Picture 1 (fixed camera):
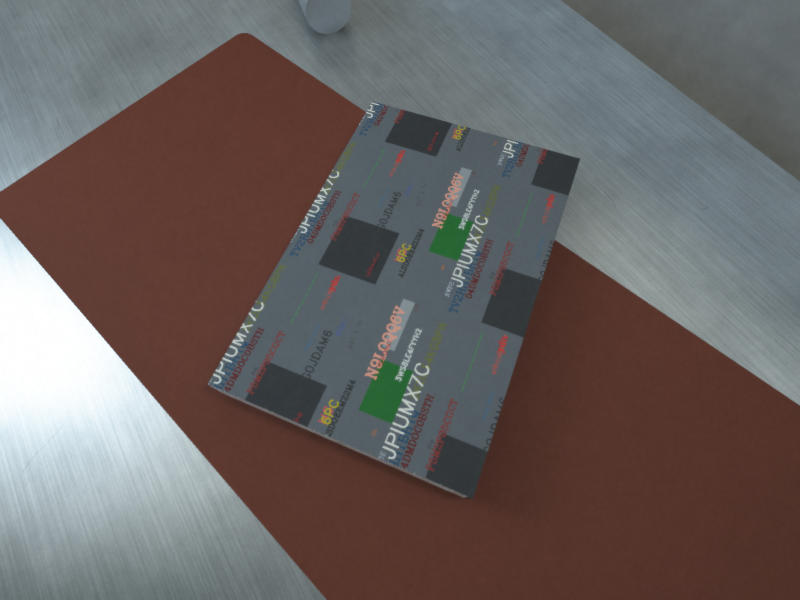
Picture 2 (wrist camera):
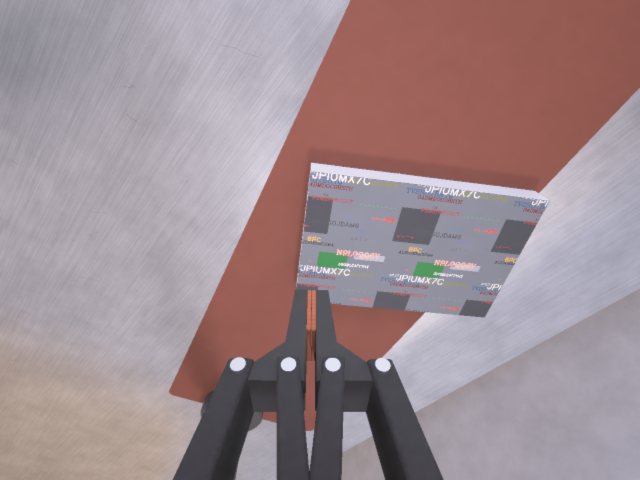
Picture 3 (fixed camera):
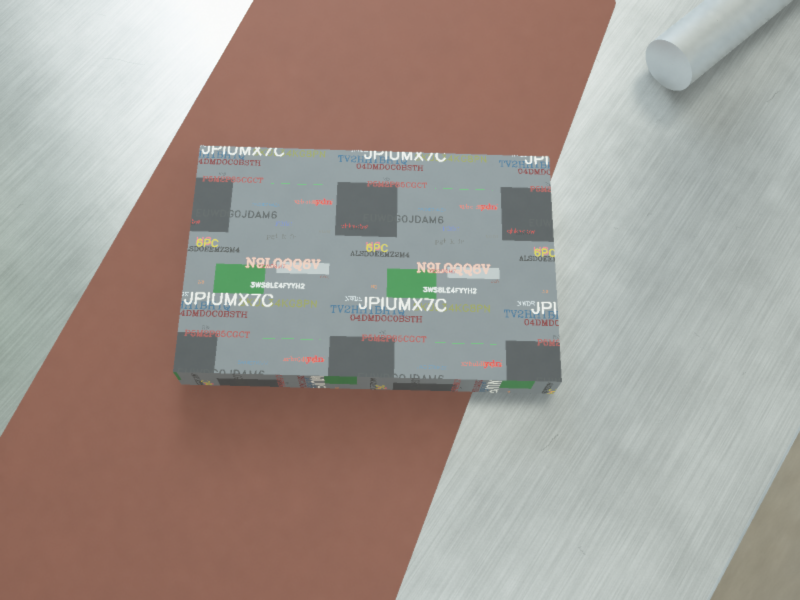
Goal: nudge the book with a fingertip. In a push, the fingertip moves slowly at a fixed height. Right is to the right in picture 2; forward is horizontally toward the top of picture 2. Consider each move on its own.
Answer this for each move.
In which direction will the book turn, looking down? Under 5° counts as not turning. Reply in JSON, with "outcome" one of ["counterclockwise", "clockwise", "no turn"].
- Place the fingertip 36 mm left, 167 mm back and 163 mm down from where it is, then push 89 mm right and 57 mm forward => {"outcome": "clockwise"}
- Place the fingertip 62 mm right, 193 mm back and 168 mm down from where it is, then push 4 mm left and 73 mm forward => {"outcome": "clockwise"}
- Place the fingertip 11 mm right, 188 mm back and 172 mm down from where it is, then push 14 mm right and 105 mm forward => {"outcome": "clockwise"}
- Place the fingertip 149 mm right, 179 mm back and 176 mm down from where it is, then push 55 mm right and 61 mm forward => {"outcome": "counterclockwise"}
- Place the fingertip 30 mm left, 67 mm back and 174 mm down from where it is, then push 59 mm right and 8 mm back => {"outcome": "no turn"}
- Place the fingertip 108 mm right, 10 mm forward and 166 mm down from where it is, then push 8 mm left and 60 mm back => {"outcome": "no turn"}
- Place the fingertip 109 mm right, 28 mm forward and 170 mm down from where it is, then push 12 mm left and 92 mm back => {"outcome": "no turn"}
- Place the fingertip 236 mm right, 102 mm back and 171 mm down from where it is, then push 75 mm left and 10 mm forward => {"outcome": "no turn"}
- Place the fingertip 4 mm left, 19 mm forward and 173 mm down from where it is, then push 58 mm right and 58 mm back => {"outcome": "counterclockwise"}
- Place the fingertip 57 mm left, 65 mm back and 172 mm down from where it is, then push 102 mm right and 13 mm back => {"outcome": "no turn"}
